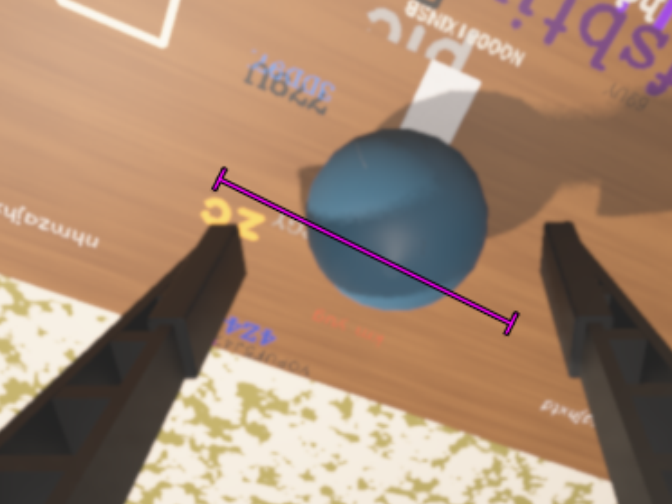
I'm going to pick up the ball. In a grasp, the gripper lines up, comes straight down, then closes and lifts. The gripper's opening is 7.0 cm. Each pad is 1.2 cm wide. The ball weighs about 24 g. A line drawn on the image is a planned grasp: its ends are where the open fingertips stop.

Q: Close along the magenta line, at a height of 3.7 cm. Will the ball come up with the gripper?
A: No
